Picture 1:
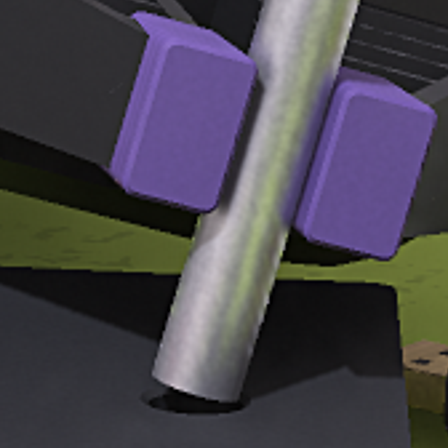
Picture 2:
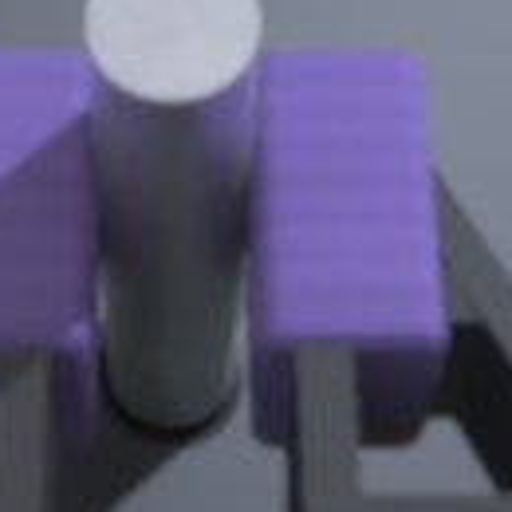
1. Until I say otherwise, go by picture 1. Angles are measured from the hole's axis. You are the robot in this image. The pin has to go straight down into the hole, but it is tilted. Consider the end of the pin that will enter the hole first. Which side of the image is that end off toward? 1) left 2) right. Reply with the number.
1

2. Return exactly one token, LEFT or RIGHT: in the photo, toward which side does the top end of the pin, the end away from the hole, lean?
RIGHT

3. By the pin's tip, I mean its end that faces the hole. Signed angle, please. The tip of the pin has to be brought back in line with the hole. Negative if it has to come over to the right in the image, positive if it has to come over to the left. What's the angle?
-14.6°

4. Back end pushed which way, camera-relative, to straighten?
Toward the camera.

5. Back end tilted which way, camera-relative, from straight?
Away from the camera.
